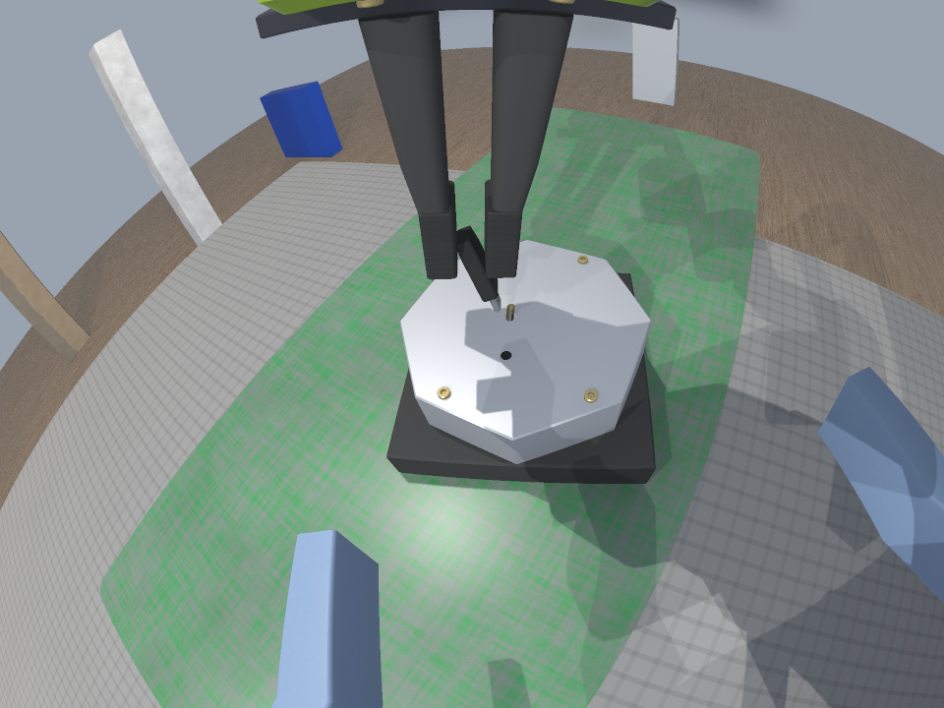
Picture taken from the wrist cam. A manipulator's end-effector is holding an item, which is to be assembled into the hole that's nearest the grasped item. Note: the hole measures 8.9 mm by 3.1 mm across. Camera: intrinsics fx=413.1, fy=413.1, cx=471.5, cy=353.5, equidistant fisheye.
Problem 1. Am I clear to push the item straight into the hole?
Not yet. Tilt the item's rear end 13.8° right and 10.3° closer to the camera, pivoting on its lower end. Roll it 8.0° clockwise, as seen from its rear end. Move the item 4 mm right and 2 mm farther from the camera. Then slide it straight in.
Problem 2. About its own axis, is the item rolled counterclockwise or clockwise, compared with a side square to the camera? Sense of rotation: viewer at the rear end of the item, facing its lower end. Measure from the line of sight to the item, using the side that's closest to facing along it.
Clockwise
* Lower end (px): (498, 305)
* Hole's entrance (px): (510, 312)
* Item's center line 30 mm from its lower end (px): (463, 236)
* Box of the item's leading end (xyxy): [494, 298, 501, 312]
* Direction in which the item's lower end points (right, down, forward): [0.40, 0.67, 0.62]
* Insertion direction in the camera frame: [0.16, 0.60, 0.78]
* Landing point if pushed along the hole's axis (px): (500, 317)
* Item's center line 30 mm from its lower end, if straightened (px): (486, 238)
